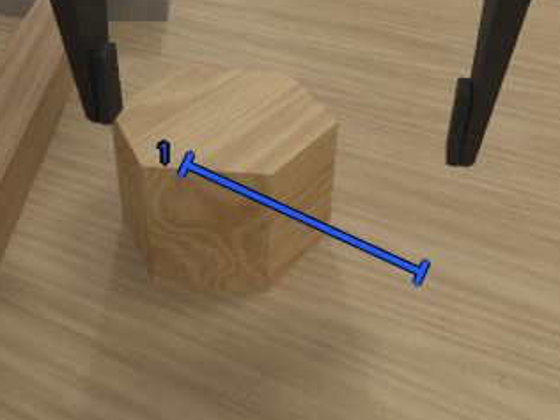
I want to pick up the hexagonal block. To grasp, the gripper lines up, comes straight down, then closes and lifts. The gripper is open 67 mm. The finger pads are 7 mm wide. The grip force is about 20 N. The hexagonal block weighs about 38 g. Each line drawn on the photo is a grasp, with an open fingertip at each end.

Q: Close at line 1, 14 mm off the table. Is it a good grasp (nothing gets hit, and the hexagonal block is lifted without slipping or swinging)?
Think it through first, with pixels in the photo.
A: Open fingertips: (186, 164) and (421, 272)
Way in: a finger hits the hexagonal block at (167, 100).
Answer: No.
